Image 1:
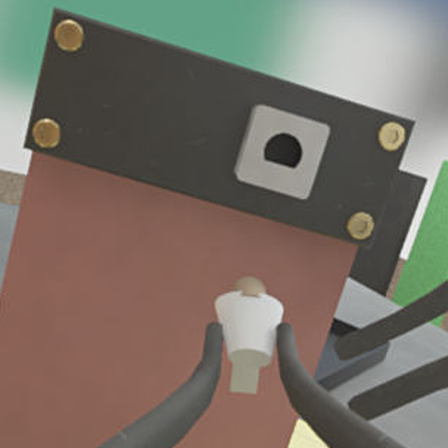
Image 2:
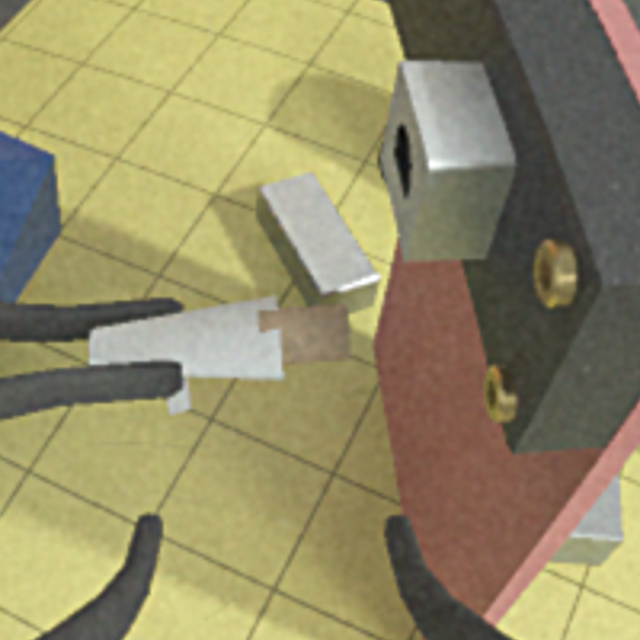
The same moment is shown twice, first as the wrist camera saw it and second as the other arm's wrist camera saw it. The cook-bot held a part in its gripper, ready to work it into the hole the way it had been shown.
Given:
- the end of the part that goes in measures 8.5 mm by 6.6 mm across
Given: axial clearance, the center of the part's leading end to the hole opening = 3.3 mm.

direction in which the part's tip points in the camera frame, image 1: [0.01, -0.32, 0.95]
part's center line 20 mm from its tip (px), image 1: (249, 322)
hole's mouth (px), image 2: (402, 161)
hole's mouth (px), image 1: (283, 152)

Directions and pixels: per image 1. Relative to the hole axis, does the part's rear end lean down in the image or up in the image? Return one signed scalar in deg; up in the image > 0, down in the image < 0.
-4

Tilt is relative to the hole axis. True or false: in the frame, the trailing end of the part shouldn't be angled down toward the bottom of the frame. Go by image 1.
True
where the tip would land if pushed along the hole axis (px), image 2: (369, 331)

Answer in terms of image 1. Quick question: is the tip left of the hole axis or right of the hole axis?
left

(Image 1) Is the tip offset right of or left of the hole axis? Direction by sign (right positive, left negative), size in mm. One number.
-8
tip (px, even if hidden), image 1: (248, 292)

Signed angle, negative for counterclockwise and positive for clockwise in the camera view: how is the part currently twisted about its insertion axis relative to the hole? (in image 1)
-11°

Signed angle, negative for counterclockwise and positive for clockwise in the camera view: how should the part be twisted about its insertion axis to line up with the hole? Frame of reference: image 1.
11°
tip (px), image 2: (348, 332)

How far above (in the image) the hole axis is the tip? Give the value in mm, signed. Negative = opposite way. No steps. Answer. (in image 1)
-34

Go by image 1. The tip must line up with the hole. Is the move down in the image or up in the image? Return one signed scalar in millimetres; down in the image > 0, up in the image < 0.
-34
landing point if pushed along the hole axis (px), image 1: (247, 289)

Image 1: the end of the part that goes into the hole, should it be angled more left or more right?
left

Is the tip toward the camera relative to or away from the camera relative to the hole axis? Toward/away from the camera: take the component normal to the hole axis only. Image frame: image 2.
away

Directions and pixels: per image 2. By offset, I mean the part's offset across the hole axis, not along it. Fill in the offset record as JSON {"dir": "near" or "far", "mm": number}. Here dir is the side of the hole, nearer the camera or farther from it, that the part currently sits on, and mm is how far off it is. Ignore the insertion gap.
{"dir": "far", "mm": 26}
